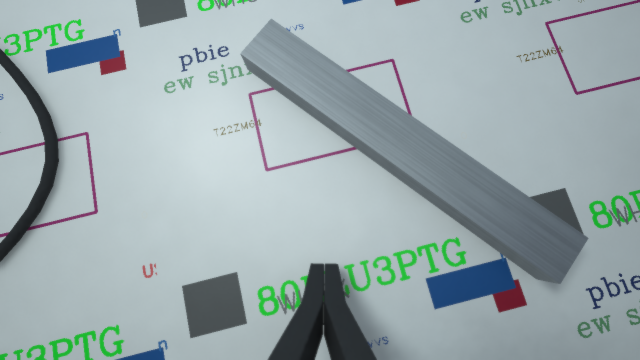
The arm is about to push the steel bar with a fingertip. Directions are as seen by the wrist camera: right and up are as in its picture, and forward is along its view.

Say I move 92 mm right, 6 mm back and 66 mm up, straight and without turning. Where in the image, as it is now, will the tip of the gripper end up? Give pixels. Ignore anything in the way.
(525, 138)

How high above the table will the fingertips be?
20 mm

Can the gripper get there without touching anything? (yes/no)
no
